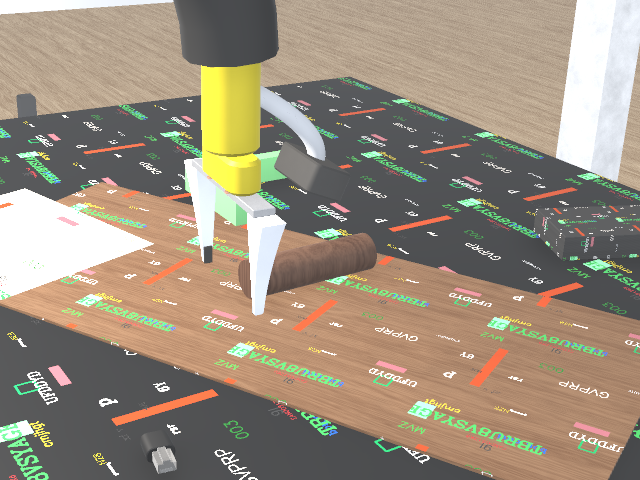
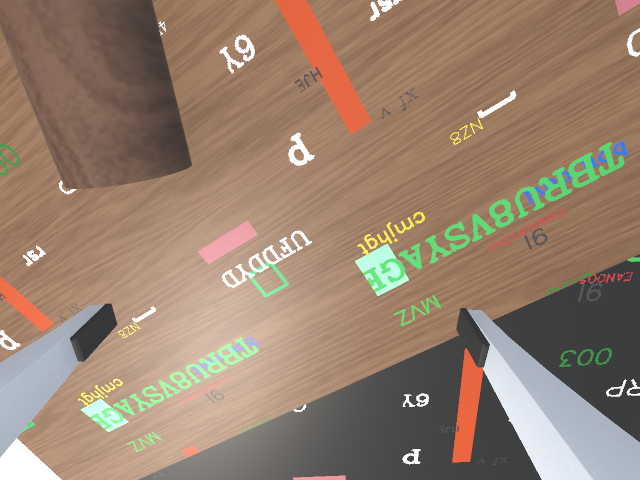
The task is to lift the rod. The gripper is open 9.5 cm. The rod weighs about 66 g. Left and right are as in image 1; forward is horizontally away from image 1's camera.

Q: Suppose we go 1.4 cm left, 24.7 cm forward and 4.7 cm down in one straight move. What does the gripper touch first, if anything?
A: The rod
